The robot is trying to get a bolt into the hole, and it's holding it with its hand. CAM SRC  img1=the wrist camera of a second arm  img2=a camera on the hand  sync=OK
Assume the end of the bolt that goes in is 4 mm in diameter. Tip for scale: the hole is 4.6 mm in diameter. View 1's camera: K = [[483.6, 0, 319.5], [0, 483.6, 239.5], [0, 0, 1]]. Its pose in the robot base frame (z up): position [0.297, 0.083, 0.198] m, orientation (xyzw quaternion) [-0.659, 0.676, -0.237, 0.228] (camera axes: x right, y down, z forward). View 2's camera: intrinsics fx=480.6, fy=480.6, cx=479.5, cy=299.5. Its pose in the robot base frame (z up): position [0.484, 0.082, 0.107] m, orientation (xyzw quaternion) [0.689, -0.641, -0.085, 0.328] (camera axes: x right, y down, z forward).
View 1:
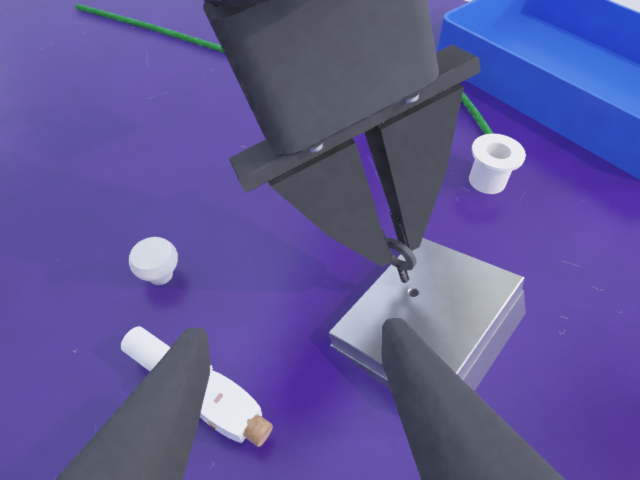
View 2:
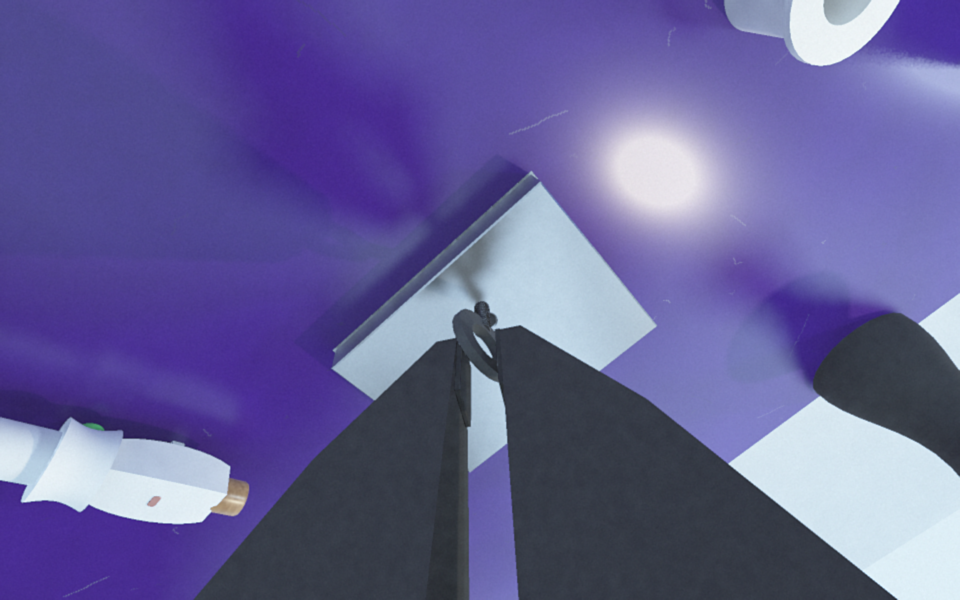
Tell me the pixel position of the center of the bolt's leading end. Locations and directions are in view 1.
x=405, y=279
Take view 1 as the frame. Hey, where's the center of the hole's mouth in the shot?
x=413, y=292
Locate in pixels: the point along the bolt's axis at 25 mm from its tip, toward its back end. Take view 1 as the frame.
x=393, y=243
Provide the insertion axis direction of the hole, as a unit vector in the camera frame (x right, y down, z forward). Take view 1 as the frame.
[0.18, 0.73, 0.66]
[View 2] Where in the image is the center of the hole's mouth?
x=487, y=321
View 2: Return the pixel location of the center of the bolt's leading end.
x=481, y=307
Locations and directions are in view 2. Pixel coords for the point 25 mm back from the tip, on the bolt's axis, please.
x=483, y=364
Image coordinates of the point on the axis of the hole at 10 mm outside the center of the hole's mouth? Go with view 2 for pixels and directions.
x=494, y=340
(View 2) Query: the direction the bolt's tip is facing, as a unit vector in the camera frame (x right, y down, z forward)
[-0.01, -0.45, 0.89]
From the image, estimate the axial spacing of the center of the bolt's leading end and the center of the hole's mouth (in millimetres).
3.2 mm
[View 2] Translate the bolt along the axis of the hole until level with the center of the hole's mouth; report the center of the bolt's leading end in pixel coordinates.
x=479, y=302
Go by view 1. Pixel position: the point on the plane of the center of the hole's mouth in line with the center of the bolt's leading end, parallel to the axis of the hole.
x=405, y=284
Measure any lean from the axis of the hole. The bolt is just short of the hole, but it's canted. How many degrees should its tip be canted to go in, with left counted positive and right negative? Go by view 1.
+8°
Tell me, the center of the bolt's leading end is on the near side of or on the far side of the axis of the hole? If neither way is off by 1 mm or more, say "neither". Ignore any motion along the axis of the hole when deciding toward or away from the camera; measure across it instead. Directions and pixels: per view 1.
far side
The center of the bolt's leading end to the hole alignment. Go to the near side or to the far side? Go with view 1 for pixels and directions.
near side
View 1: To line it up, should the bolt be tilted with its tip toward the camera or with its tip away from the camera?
Tilt it 3° with its tip toward the camera.
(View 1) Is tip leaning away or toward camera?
away
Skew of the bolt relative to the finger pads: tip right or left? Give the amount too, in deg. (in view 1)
0 degrees
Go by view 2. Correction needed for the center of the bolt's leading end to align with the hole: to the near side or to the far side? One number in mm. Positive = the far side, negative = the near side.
6.0
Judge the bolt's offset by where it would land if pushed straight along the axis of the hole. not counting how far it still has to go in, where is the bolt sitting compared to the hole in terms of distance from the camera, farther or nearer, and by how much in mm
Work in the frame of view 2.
nearer, 6.0 mm
